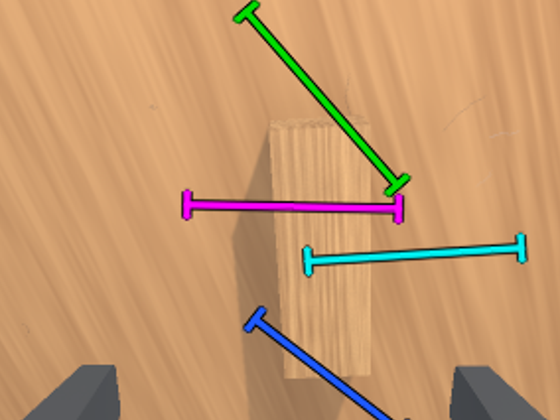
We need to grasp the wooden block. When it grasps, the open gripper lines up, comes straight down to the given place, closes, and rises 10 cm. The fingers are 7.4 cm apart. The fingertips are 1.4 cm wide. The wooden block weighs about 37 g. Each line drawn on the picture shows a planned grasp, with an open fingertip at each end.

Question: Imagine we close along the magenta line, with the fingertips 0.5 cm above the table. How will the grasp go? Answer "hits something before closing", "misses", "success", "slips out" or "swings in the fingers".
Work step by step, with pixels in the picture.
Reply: Open fingertips: (187, 204) and (398, 208)
Way in: clear.
The fingers overlap it by 1.9 cm from their tips.
Width at the pads: 3.2 cm
Once gripped, the pads press on it about 5° from head-on.
Weight: about 37 g
Center of mass: (322, 251), 1.4 cm horizontally from the middle of where it's gripped
The pads can hold that.
Answer: success
